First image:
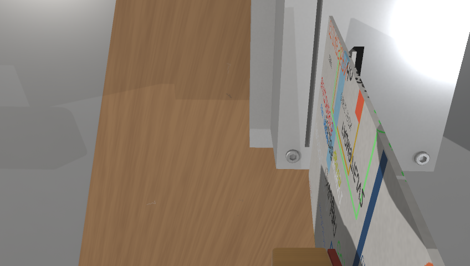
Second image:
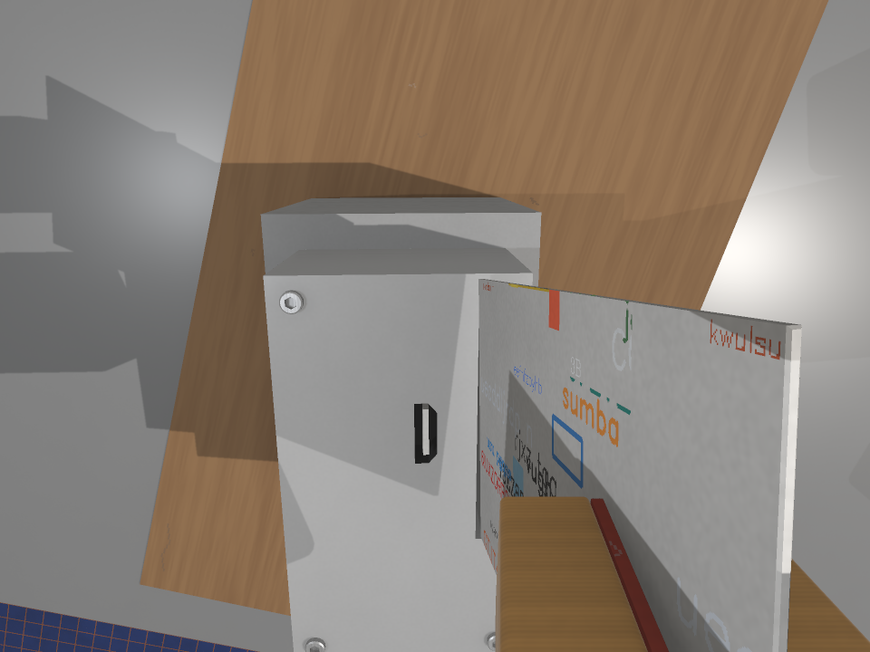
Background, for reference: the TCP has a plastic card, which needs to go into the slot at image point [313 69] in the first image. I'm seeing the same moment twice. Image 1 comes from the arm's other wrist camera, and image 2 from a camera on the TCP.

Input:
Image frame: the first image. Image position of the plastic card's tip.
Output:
(318, 105)
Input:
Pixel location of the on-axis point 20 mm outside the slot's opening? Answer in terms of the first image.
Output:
(326, 86)
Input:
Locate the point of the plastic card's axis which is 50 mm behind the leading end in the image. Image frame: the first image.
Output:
(340, 229)
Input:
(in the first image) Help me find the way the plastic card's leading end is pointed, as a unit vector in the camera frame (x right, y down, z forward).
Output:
[0.12, -0.54, 0.83]
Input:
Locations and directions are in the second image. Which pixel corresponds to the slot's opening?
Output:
(480, 432)
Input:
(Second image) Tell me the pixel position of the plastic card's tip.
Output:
(481, 410)
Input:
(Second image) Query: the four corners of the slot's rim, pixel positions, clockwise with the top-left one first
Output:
(478, 318), (486, 317), (482, 535), (475, 536)
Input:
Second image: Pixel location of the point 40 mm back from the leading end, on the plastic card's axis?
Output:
(538, 485)
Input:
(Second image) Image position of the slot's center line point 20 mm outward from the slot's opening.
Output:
(492, 480)
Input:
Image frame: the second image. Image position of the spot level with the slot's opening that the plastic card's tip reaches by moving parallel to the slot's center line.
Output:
(477, 394)
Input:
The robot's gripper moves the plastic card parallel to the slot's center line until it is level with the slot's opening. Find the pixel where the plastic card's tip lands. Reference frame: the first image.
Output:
(314, 97)
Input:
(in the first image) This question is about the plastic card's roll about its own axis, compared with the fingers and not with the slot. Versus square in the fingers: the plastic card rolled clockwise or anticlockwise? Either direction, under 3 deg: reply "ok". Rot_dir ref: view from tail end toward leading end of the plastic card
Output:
ok
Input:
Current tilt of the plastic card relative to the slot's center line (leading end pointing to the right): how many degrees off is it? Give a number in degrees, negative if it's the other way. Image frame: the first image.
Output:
+5
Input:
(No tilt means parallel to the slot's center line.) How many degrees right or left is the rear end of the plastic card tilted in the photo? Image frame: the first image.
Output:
5° left.
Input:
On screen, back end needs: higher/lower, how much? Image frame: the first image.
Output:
Higher, 9°
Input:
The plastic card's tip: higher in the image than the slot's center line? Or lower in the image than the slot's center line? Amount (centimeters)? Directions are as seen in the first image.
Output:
Lower, 0.93 cm
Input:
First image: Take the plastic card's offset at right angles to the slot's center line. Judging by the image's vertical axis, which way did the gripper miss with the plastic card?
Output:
Down
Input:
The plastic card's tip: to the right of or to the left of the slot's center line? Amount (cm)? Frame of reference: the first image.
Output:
Right, 0.09 cm
